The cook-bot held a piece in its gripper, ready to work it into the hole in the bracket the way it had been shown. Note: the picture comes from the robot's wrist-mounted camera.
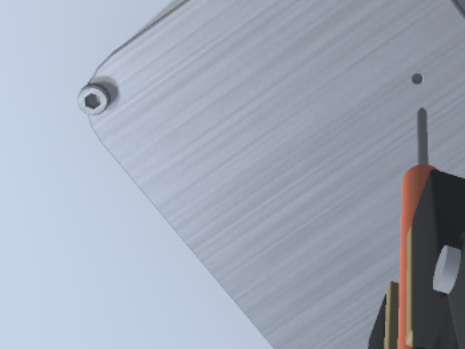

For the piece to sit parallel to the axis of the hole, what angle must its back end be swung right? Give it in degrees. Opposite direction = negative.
1
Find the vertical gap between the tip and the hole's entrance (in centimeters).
2.15
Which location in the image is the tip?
(421, 107)
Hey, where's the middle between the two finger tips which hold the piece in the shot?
(428, 266)
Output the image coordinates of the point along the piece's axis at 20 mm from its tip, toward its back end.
(422, 149)
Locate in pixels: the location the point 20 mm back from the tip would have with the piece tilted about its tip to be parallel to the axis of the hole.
(425, 148)
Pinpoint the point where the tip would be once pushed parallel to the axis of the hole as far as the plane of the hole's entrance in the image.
(418, 71)
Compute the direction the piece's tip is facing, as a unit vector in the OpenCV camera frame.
[0.00, -0.23, 0.97]
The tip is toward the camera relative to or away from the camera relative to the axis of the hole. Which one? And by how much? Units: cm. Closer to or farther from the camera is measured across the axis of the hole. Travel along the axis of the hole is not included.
0.17 cm toward
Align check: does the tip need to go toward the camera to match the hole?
no
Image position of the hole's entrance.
(417, 78)
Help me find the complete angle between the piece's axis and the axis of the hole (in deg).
2
